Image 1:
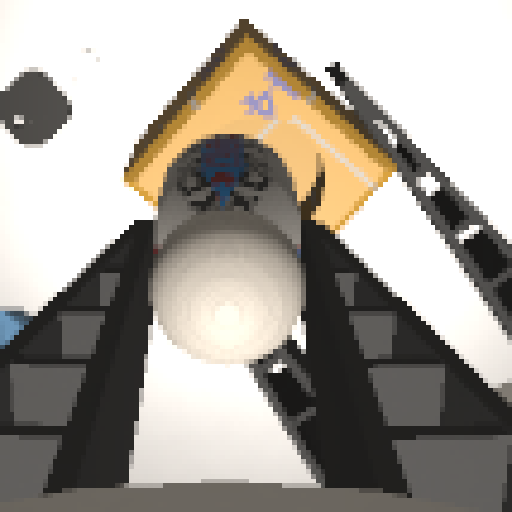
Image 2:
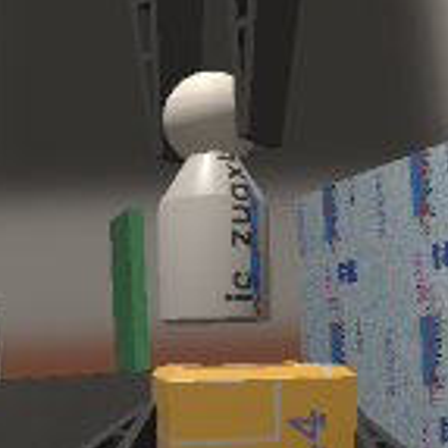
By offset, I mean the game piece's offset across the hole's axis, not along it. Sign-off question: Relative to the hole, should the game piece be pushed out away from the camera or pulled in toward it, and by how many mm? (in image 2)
In toward the camera, 3 mm
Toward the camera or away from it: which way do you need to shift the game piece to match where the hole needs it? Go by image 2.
Toward
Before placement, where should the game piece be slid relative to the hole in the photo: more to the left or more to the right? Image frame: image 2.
It should be slid more to the right.
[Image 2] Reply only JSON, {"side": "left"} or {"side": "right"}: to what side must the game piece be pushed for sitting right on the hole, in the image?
{"side": "right"}
